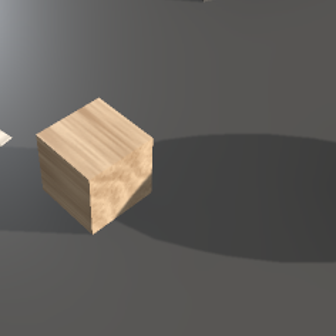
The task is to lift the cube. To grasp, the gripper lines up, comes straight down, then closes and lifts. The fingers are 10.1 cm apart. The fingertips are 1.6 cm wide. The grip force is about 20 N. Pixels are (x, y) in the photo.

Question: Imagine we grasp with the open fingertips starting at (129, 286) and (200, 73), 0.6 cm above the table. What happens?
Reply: A finger catches its edge, and pushes it aside.
